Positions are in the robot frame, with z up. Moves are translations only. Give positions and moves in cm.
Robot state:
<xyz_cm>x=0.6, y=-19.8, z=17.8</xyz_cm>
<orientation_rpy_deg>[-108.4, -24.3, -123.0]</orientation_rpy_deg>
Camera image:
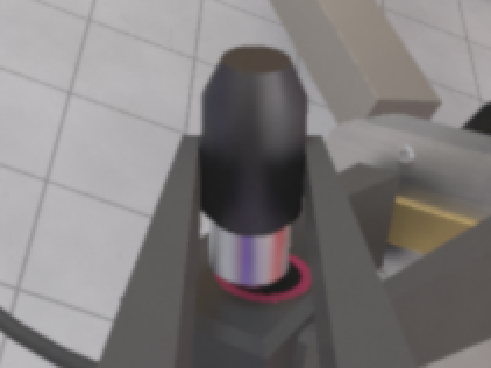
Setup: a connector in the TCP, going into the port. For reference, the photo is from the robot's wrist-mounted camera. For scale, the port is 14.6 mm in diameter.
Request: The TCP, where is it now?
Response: x=0.6, y=-19.8, z=17.8
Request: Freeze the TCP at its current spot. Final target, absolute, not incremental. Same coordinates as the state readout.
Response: x=0.6, y=-19.8, z=17.8
